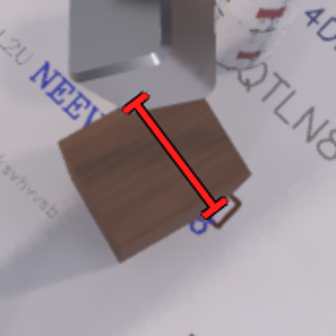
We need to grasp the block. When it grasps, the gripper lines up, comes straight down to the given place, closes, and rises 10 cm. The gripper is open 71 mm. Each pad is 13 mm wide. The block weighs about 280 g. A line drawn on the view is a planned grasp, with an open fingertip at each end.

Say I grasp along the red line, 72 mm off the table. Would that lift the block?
Yes
